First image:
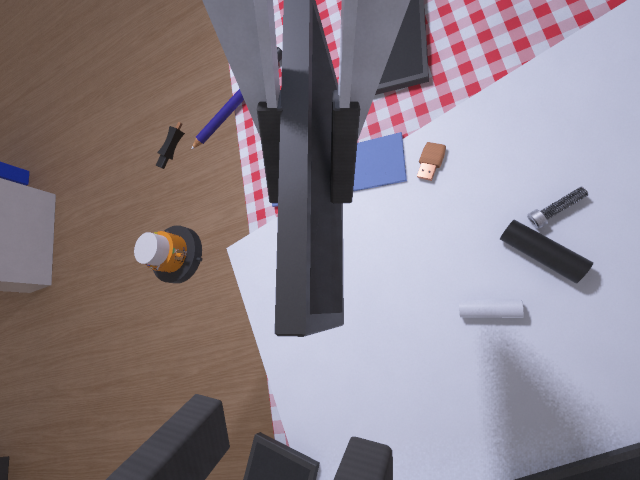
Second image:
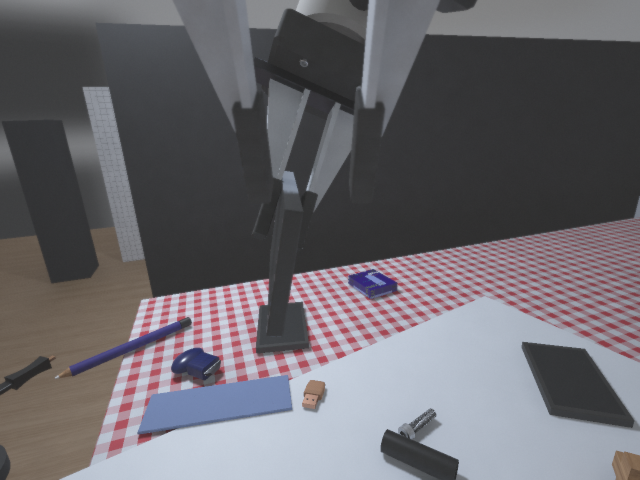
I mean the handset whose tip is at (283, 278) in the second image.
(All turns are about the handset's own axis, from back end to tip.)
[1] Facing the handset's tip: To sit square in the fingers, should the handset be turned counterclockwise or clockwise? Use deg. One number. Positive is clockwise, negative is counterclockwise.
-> 12
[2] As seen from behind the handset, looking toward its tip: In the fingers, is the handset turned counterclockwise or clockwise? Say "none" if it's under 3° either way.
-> clockwise
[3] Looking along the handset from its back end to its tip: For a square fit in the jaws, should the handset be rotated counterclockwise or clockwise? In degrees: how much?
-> 12° counterclockwise
